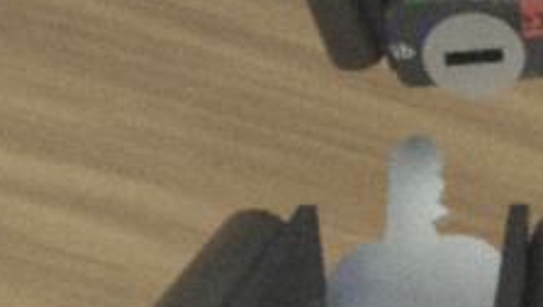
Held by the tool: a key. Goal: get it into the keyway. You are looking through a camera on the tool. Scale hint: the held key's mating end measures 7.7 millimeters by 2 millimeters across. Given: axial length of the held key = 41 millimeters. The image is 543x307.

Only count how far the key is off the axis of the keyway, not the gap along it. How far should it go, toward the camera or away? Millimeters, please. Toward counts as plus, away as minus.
+8.4 mm
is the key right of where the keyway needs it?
no
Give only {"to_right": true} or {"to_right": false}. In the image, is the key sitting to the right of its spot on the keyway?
{"to_right": false}
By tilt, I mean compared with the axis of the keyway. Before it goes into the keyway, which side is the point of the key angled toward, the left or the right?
It's angled toward the left.
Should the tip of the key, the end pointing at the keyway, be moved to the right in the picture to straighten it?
Yes
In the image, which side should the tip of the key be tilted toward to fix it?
Right
